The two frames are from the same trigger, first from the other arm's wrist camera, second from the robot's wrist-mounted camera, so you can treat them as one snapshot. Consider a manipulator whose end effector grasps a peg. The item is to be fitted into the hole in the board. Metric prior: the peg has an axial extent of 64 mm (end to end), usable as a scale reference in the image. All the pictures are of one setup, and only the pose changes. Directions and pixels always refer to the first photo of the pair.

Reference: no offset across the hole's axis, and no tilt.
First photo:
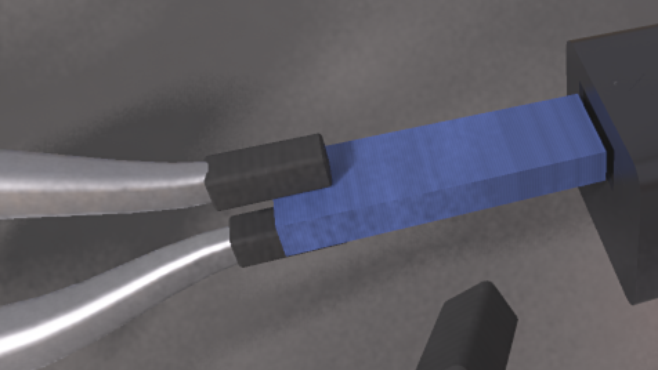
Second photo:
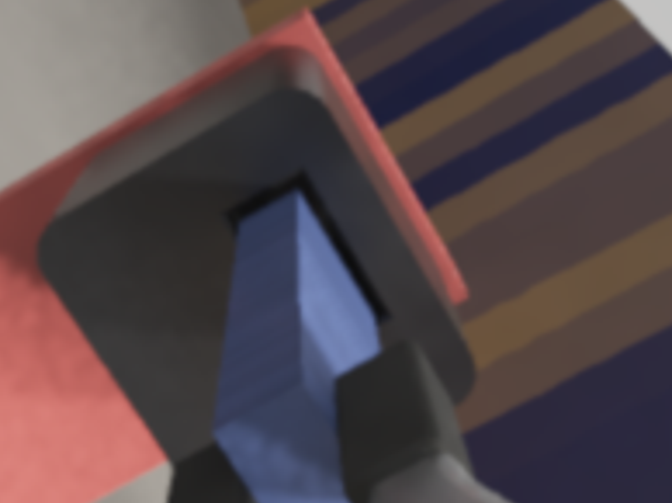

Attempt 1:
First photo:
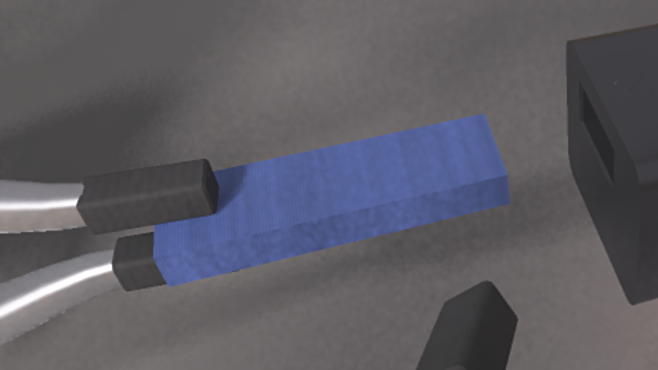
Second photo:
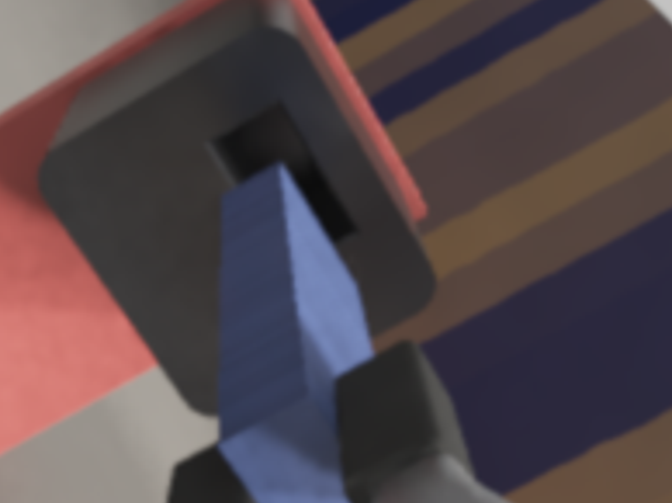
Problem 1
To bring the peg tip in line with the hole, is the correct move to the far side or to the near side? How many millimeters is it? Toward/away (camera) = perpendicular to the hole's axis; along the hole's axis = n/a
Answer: 0.0 mm
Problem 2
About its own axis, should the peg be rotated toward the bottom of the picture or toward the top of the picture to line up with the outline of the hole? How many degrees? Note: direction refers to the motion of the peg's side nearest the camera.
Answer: 0°
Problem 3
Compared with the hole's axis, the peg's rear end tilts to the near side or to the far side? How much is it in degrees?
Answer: 0°
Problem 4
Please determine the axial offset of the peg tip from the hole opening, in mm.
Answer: 21.7 mm

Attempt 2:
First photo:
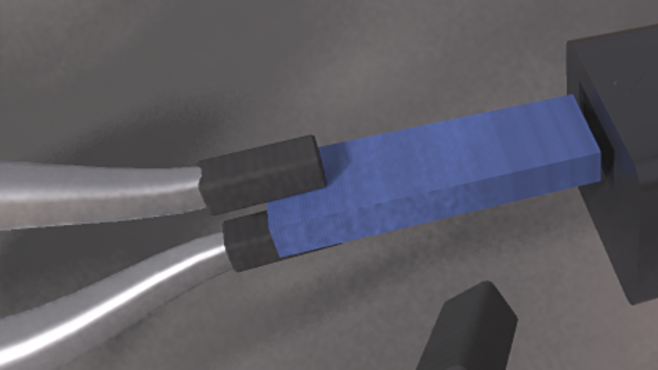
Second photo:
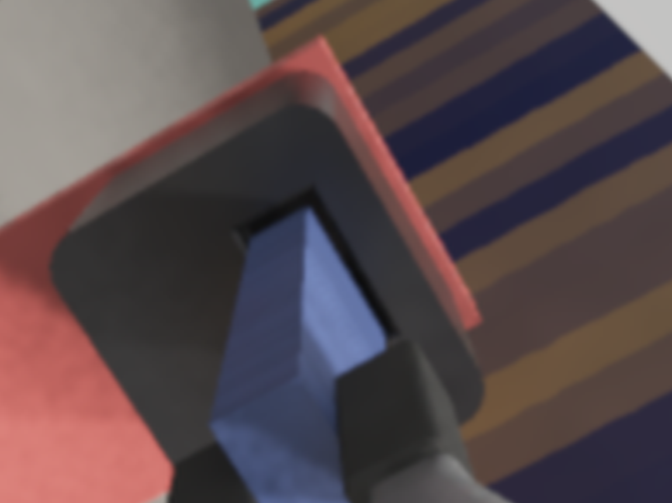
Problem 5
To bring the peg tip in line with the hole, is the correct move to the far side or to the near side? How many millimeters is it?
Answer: Far side, 0.1 mm
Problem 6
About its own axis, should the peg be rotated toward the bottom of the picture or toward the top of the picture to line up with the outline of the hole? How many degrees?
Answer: 0°
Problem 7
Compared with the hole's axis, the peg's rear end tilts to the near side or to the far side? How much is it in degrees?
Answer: 0°
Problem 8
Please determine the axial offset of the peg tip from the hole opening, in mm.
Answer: 2.2 mm

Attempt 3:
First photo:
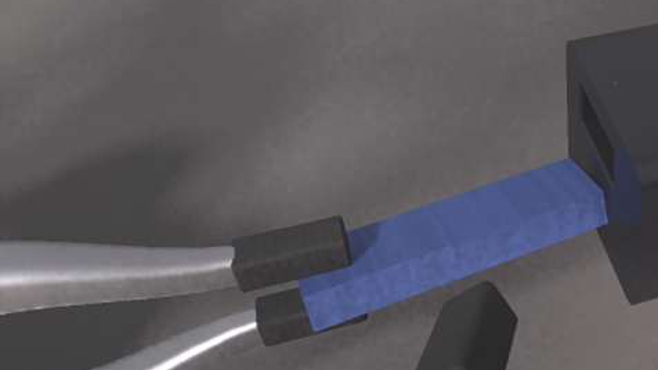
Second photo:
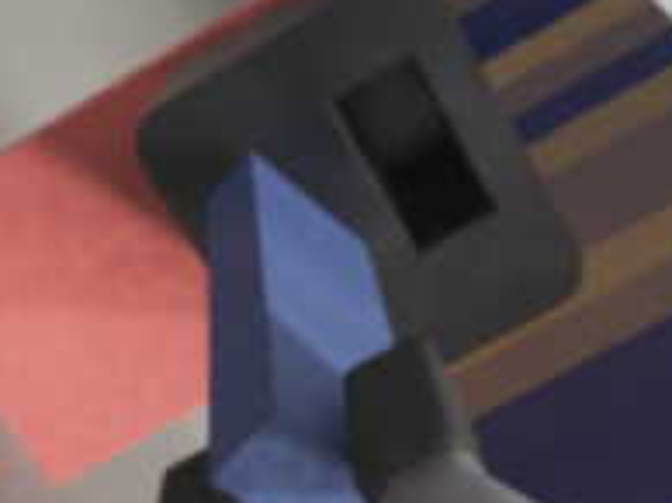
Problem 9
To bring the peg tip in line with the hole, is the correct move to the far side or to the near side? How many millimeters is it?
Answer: Near side, 13.5 mm
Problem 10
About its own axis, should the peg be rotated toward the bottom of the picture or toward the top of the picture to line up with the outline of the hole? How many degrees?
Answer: Down, 18°
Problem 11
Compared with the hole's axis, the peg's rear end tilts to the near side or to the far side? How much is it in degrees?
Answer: Near side, 5°
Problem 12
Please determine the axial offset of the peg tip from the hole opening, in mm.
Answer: 1.5 mm
